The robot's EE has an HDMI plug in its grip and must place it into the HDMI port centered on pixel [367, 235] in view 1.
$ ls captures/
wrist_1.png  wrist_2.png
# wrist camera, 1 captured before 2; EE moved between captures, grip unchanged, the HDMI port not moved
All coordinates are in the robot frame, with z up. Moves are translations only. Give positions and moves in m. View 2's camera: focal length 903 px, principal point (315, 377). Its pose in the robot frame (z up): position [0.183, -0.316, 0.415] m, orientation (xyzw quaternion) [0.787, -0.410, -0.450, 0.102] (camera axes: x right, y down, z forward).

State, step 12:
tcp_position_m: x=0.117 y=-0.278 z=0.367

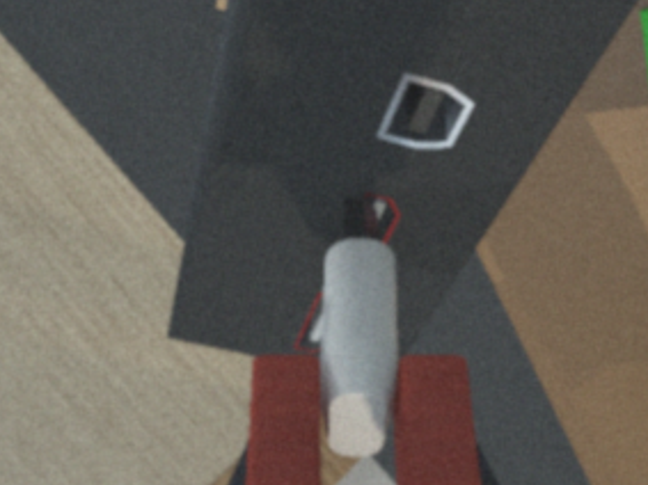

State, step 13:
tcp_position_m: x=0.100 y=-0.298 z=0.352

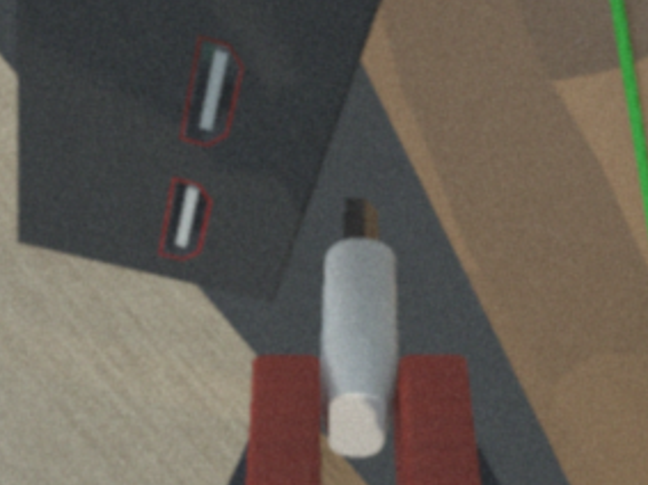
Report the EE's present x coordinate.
0.100
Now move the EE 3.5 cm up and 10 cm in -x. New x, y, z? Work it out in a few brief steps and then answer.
Now at x=0.100 y=-0.298 z=0.352
Move by x=-0.100 y=0.000 z=0.035
x: 0.100 - 0.100 = 0.000
y: -0.298 + 0.000 = -0.298
z: 0.352 + 0.035 = 0.387
Answer: x=0.000 y=-0.298 z=0.387
